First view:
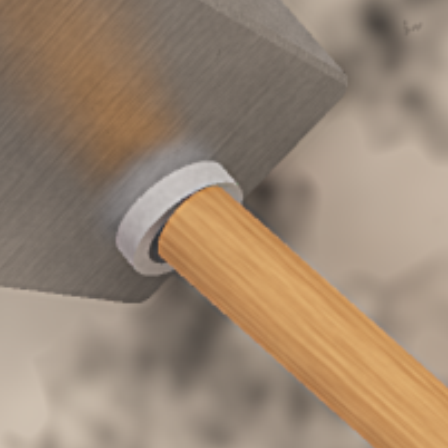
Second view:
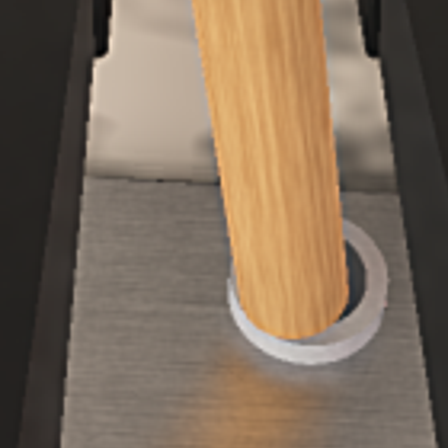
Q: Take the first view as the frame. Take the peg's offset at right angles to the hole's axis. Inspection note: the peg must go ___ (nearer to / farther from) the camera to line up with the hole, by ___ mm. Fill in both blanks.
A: Farther from, 2.9 mm
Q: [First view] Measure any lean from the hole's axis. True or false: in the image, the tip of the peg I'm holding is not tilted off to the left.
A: False
